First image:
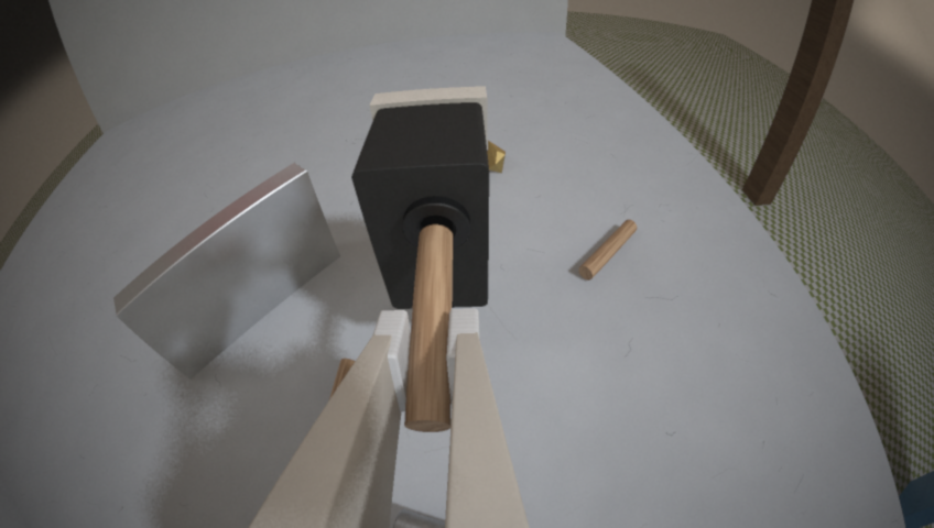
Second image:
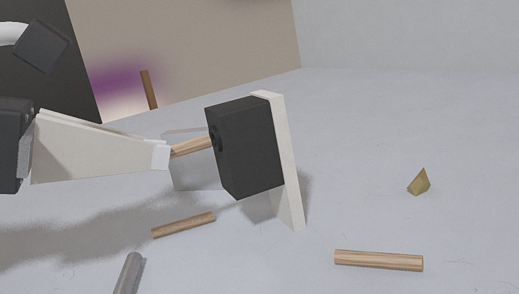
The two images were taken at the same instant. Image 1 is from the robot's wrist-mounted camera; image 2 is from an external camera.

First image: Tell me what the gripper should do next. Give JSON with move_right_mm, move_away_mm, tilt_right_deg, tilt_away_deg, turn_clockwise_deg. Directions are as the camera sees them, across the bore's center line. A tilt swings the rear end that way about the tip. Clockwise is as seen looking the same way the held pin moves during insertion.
{"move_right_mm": -0.1, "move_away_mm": 0.0, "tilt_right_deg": 0, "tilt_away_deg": 0, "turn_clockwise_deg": 0}

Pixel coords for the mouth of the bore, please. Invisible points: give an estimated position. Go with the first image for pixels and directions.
[436, 230]

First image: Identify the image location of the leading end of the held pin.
[436, 237]

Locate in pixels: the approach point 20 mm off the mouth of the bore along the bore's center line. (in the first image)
[433, 279]

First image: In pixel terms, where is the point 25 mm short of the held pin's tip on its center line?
[432, 302]

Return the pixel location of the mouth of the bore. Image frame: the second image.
[213, 139]

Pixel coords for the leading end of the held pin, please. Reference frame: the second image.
[209, 140]

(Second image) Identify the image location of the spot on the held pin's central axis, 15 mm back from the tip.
[191, 145]

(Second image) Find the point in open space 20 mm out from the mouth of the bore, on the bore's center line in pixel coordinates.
[189, 146]

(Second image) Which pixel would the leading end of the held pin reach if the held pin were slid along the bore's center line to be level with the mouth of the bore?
[213, 139]

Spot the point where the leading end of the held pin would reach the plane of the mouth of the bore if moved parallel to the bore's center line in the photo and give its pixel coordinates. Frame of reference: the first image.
[436, 230]
